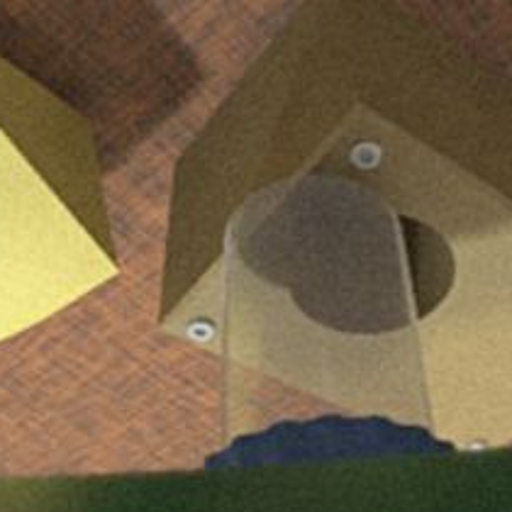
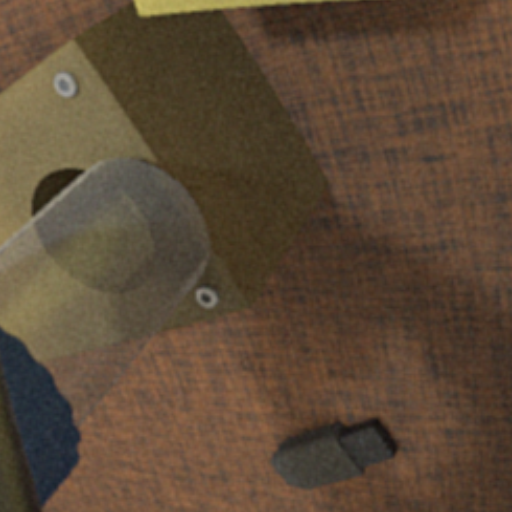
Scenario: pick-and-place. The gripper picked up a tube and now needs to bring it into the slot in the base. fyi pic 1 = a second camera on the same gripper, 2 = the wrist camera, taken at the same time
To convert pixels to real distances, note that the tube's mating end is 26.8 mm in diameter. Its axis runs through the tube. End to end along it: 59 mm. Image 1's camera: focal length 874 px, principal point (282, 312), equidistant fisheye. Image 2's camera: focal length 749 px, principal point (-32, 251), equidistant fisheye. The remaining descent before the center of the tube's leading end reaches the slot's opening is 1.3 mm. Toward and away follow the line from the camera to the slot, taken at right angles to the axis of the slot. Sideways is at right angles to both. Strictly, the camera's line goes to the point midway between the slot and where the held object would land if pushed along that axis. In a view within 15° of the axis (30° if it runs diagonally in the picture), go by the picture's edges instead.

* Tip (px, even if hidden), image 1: (313, 239)
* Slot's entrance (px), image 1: (372, 277)
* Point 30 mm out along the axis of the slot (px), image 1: (392, 430)
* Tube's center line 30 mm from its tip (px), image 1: (324, 397)
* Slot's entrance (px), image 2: (90, 233)
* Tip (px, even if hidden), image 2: (142, 224)
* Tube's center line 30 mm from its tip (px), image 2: (43, 328)
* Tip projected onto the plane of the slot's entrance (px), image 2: (146, 220)
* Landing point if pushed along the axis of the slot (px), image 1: (312, 234)

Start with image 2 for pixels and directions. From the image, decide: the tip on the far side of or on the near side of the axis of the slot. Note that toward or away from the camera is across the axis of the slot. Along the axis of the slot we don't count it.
Near side

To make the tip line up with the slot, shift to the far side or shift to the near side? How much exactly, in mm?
Far side, 13 mm

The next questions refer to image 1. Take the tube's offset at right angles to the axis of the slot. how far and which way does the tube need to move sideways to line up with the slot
9 mm right

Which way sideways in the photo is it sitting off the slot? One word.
left
